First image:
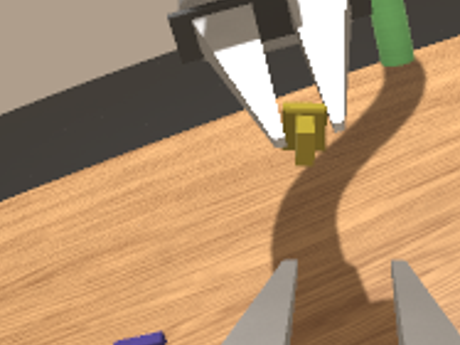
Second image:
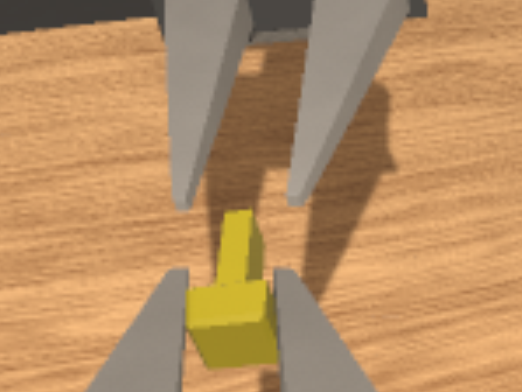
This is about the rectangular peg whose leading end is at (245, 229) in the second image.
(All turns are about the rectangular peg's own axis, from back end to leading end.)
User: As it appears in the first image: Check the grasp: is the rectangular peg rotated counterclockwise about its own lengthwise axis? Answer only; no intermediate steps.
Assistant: No

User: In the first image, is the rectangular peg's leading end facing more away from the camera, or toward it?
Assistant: Toward
